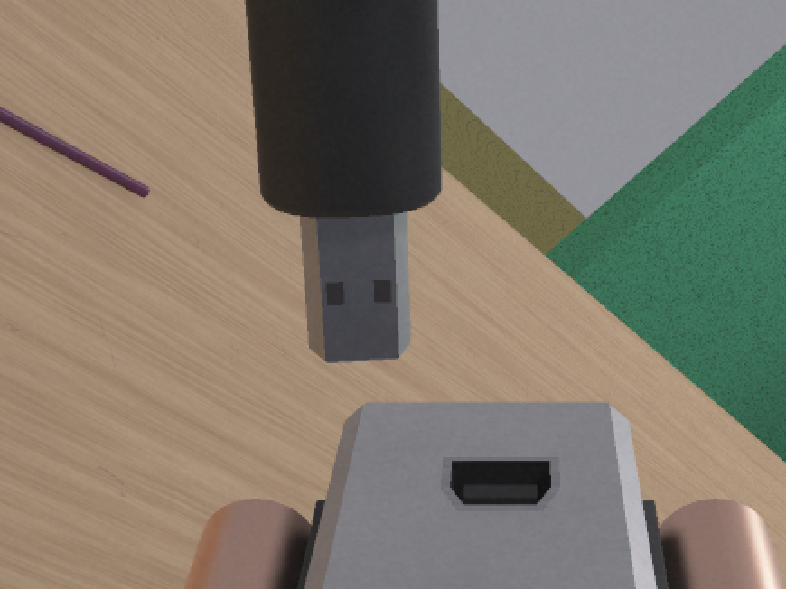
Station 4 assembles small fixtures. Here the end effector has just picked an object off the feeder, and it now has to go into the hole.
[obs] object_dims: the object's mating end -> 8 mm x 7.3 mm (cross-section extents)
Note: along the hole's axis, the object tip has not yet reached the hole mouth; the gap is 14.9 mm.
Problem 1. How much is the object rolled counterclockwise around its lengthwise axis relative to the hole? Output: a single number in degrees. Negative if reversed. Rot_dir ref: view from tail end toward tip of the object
9
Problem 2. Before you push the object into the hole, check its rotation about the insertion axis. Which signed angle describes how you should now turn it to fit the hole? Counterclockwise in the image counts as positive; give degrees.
-9°
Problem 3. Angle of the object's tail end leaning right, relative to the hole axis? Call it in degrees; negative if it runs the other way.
0
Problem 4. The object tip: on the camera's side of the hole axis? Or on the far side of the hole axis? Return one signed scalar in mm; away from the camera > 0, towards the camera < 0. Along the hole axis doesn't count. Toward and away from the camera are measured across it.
-4
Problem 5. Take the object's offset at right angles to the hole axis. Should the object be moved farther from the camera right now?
Yes
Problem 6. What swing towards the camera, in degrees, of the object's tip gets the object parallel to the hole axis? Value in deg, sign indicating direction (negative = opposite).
0
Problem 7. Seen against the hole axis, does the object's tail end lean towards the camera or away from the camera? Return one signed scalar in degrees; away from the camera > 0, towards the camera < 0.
0
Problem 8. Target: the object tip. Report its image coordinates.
(359, 344)
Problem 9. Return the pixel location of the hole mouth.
(500, 483)
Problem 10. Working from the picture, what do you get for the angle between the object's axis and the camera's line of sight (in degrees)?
67
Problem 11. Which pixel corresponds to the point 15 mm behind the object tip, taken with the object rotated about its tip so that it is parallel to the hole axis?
(350, 157)
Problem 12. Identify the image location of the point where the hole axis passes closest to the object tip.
(499, 322)
